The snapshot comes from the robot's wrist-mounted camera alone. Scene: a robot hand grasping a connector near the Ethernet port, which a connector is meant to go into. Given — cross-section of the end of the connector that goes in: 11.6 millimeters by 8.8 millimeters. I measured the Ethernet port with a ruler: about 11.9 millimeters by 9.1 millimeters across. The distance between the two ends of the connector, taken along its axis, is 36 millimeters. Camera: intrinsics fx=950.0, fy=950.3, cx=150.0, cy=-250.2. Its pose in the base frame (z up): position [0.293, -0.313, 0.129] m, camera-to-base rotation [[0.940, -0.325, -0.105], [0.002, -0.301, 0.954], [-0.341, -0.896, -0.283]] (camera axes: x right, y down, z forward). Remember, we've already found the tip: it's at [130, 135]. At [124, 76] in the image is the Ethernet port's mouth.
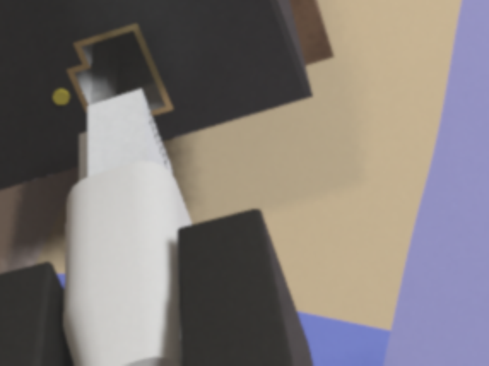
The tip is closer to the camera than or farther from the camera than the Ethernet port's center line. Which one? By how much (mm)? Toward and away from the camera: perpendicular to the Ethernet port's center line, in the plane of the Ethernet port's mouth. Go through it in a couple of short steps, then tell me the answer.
Tip at [130, 135], Ethernet port at [124, 76]
Gap along the axis ≈ 7.1 mm
Pushed straight in, it lands at [131, 97]
Its miss has a component of 20.2 px farther from the camera
Scale that way ≈ 6.71 px/mm
Offset = 20.2 / 6.71 = 3.0 mm
Final answer: farther, 3.0 mm
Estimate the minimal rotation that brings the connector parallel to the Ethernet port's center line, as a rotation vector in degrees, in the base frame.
[1, 0, -4]
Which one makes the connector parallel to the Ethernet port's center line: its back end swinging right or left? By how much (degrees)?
left, 4°
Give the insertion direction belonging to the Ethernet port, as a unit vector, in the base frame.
[0.00, 1.00, 0.00]
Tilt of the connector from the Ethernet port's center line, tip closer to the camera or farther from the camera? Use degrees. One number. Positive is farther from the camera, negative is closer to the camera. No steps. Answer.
2
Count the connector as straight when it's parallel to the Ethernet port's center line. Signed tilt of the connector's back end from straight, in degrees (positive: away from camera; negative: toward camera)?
-2°
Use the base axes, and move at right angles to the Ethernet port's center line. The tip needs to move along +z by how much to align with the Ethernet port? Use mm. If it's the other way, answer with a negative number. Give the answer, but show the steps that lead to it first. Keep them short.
Move right ≈ -1.0 mm, along [0.93, 0.00, -0.38]
Move farther from the camera ≈ -3.0 mm, along [-0.38, 0.00, -0.93]
z: -1.0 × -0.38 + -3.0 × -0.93 = 3.2 mm
Final answer: 3.2
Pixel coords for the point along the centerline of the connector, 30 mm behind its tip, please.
[144, 355]
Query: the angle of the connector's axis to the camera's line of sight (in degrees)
37°
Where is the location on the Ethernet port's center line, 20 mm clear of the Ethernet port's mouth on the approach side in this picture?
[118, 195]
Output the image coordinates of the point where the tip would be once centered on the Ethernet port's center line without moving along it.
[122, 114]
